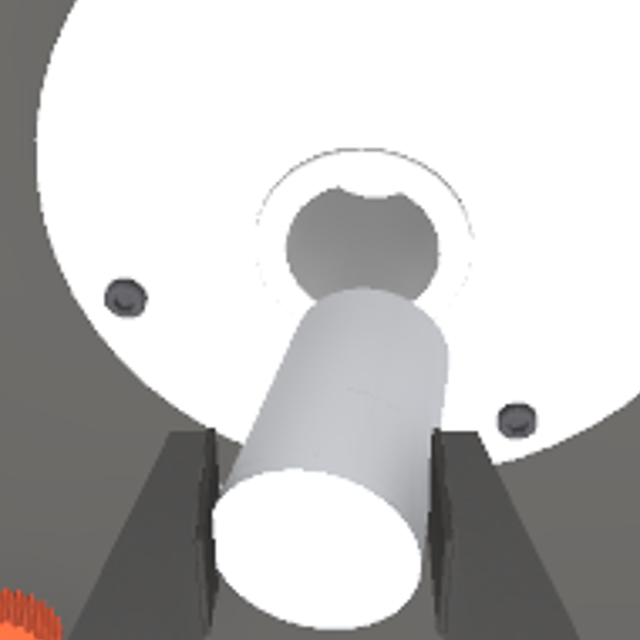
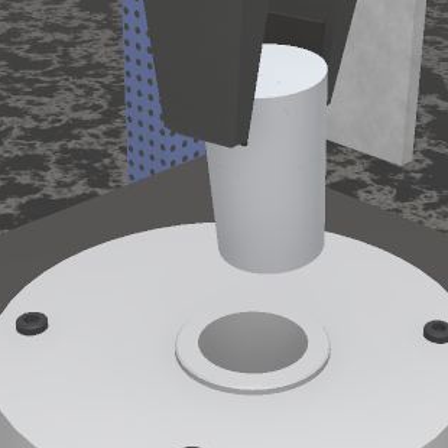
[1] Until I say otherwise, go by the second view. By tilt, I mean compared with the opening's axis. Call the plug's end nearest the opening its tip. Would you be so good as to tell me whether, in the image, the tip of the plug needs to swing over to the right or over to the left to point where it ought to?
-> It needs to swing 4° over to the left.
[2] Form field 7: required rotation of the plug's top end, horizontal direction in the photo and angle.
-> Right, 4°
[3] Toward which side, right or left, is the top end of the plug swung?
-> left
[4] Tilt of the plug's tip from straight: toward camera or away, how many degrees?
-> Away, 6°
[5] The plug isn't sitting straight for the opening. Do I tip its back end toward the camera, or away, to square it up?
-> Away
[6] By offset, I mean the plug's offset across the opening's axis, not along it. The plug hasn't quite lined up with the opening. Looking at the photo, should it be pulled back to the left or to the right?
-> It should be pulled back to the left.
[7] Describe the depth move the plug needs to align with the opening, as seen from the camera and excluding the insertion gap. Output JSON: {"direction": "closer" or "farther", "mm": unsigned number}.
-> {"direction": "closer", "mm": 1}
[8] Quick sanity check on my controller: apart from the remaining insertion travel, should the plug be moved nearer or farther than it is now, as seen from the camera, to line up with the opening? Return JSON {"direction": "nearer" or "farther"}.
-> {"direction": "nearer"}
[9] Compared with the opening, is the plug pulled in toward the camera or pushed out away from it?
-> Pushed out
